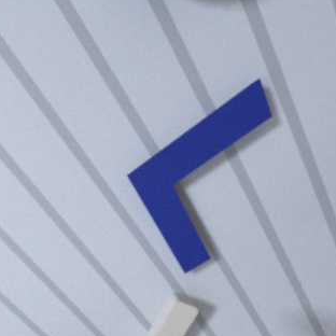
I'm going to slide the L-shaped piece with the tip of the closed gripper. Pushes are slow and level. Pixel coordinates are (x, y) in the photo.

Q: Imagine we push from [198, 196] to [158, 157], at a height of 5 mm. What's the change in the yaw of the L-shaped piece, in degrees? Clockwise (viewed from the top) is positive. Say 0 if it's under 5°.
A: 0
